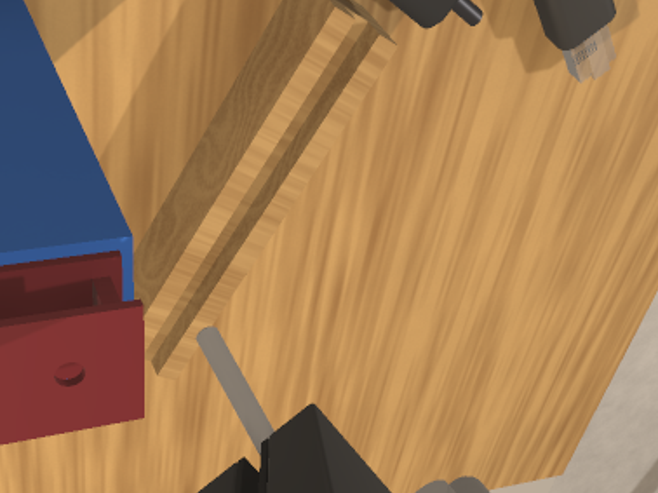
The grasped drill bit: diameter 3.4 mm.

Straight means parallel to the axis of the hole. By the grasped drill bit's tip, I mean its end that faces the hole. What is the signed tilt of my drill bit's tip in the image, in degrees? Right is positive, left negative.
-5°
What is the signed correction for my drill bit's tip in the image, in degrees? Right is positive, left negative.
5°
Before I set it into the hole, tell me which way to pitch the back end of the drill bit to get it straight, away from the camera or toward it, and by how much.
Toward the camera by 18°
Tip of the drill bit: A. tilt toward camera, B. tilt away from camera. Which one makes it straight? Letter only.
B
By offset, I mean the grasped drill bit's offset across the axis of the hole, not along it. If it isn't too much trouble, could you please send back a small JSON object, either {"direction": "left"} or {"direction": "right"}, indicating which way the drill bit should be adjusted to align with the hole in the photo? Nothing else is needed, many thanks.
{"direction": "left"}
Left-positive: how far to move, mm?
21 mm
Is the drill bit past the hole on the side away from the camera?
No
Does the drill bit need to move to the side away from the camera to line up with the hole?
Yes
